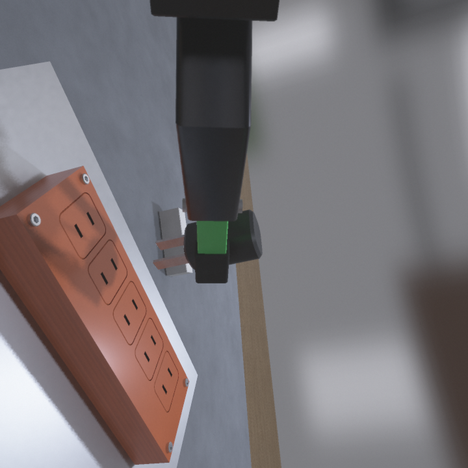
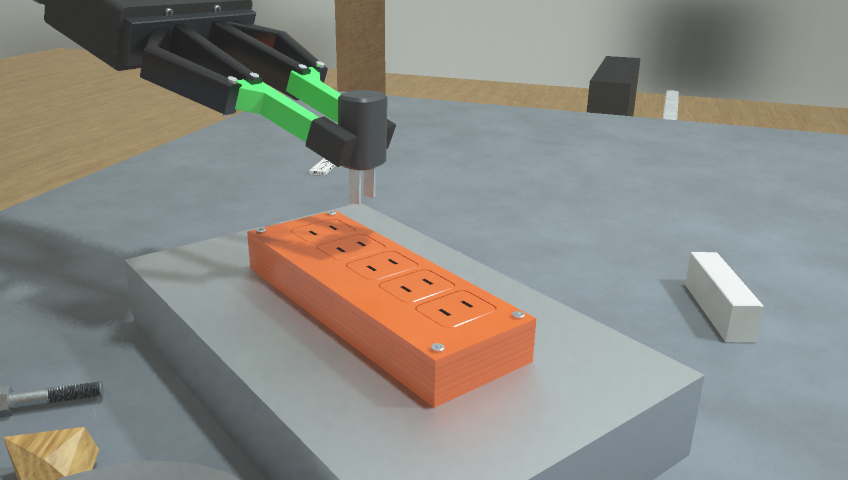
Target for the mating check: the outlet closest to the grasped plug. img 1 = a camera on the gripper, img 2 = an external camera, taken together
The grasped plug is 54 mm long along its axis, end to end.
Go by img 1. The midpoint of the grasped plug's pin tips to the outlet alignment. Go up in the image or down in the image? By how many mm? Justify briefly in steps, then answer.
Tip at (156,255), outlet at (109,271)
Gap along the axis ≈ 24.3 mm
Pushed straight in, it lands at (114,263)
Its miss has a component of 6.3 px up in the image
Scale that way ≈ 1.91 px/mm
Offset = 6.3 / 1.91 = 3.3 mm
Final answer: 3.3 mm down

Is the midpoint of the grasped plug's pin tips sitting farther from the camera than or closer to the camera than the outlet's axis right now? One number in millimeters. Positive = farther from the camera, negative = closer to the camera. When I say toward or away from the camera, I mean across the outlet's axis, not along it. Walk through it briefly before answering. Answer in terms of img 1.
Img 1: tip at (156,255), outlet at (109,271)
Img 2: tip at (362,199), outlet at (351,246)
Let g be the gap along the axis, d the offset away from img 1's camera, and s the offset downward in img 1
s ≈ -3.3 mm
In img 1 it looks 24.0 mm out along the axis: 0.85 g + 0.53 d + 0.01 s = 24.0
In img 2 it looks 6.3 mm across the axis (right is positive): 1.0 d + 0.07 s = 6.3
Solving: g = 24.2 mm, d = 6.5 mm
Final answer: 6.5

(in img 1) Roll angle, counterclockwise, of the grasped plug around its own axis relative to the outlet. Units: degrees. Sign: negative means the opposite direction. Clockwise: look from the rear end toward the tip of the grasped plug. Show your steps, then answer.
Across its tip, its midline runs from (154,266) to (157,244)
Matched to the outlet, that would run from (152,262) to (159,248)
So it's rolled about 21° counterclockwise
Final answer: 21

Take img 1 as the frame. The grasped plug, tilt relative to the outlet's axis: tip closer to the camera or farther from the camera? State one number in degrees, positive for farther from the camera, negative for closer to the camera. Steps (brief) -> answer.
If it were straight, the grasped plug would be seen about 65° from end-on
It's seen about 66° from end-on
Its rear end leans 66 - 65 = 1° farther from the camera, so its tip points closer to the camera
Final answer: -1
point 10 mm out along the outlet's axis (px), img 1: (126,267)
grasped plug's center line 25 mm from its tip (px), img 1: (201,245)
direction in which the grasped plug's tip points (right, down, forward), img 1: [-0.96, 0.21, 0.20]
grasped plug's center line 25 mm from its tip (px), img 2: (362,152)
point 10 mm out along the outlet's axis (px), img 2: (350,228)
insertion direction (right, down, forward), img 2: [-0.01, 0.92, 0.39]
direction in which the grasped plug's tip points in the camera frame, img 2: [-0.04, 0.93, 0.37]
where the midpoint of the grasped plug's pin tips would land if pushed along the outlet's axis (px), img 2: (363,243)
